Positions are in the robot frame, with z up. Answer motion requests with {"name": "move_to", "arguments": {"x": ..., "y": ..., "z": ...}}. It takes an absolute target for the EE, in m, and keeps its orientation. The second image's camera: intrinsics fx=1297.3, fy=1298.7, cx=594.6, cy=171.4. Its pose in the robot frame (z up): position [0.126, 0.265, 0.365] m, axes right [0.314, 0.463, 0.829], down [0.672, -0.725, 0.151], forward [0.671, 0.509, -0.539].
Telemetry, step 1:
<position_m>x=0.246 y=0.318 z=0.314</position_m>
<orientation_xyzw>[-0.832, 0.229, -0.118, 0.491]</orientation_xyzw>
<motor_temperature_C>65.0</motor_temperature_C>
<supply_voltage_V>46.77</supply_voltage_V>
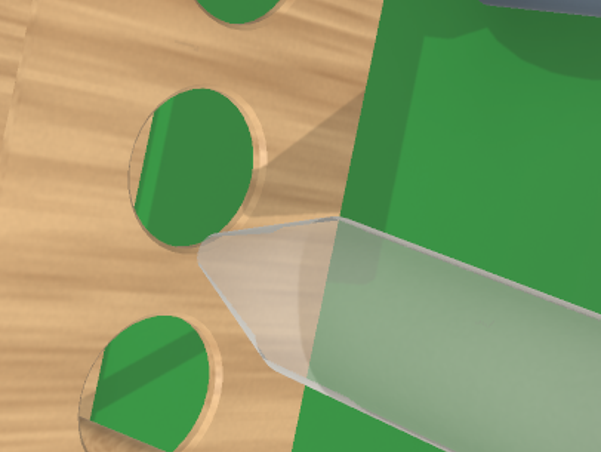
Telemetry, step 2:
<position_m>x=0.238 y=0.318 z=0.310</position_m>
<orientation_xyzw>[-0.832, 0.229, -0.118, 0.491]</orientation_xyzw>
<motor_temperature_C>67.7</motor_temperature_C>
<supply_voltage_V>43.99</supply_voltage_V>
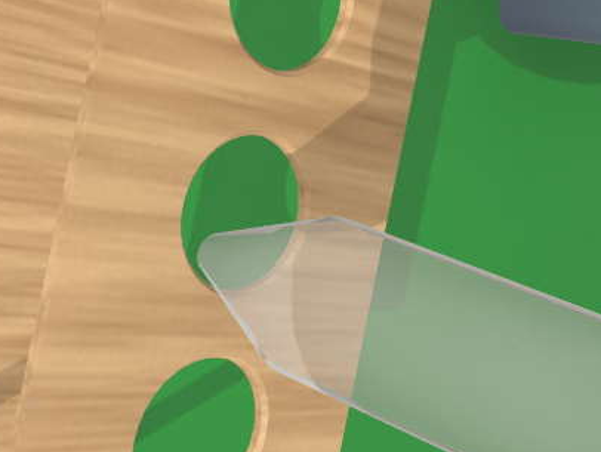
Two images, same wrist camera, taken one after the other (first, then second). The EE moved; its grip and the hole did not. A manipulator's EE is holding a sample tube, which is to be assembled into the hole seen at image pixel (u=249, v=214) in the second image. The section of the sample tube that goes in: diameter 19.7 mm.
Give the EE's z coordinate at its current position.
0.310 m

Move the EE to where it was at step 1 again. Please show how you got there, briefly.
Now at x=0.238 y=0.318 z=0.310
Move by x=0.008 y=0.000 z=0.004
x: 0.238 + 0.008 = 0.246
y: 0.318 + 0.000 = 0.318
z: 0.310 + 0.004 = 0.314
=> {"name": "move_to", "arguments": {"x": 0.246, "y": 0.318, "z": 0.314}}

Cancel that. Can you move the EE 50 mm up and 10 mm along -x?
{"name": "move_to", "arguments": {"x": 0.228, "y": 0.318, "z": 0.360}}
